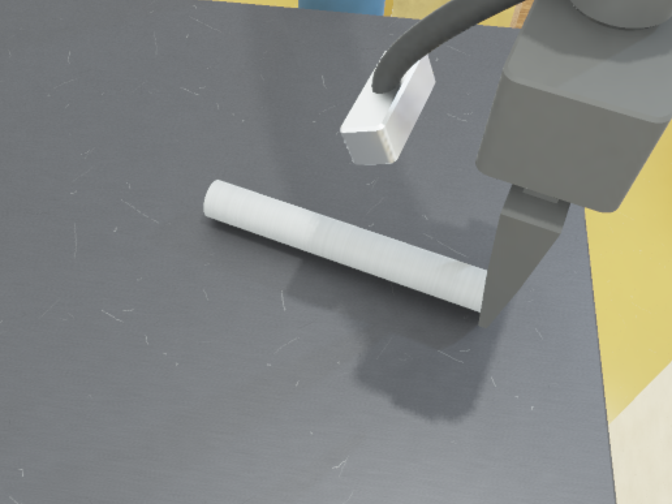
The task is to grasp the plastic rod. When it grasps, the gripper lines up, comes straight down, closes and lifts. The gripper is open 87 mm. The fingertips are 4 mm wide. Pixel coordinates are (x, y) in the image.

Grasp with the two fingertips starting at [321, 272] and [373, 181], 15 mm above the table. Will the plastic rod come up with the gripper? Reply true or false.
true
